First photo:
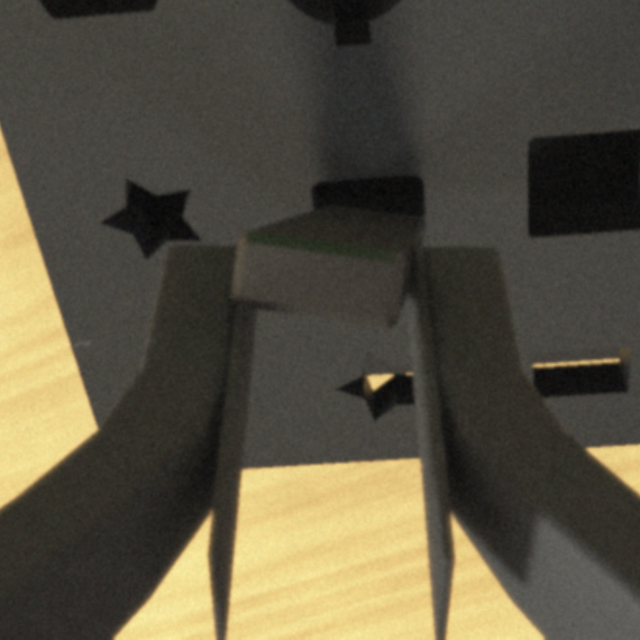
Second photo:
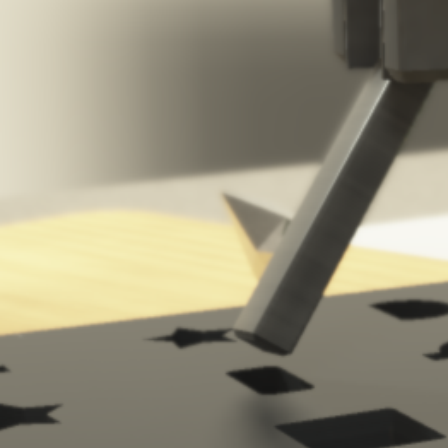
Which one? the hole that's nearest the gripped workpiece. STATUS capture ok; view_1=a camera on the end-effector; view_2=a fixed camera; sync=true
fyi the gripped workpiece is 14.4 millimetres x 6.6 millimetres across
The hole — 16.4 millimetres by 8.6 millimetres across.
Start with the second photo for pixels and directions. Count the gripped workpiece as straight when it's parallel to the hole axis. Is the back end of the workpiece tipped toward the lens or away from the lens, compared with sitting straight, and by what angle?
Away from the lens, 17°

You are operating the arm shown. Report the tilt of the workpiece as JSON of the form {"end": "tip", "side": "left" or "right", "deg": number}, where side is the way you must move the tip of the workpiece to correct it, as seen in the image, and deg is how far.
{"end": "tip", "side": "right", "deg": 30}

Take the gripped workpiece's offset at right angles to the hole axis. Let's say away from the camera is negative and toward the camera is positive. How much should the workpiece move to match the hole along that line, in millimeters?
-1 mm

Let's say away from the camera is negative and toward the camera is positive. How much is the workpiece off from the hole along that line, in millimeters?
+1 mm

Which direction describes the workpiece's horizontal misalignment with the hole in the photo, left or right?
Left

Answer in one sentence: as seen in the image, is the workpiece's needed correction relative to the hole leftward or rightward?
Its needed correction is rightward.
